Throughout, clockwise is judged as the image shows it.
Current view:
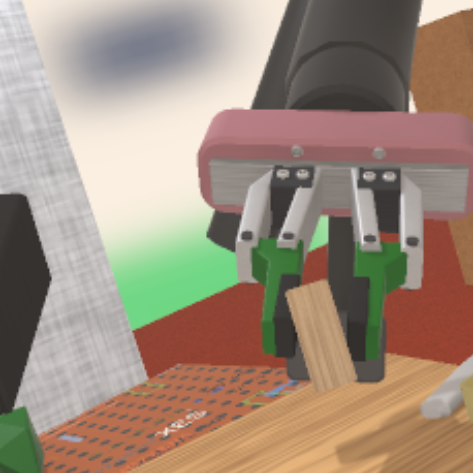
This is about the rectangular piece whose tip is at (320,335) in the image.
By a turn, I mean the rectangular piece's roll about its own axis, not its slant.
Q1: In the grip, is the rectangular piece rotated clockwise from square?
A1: no
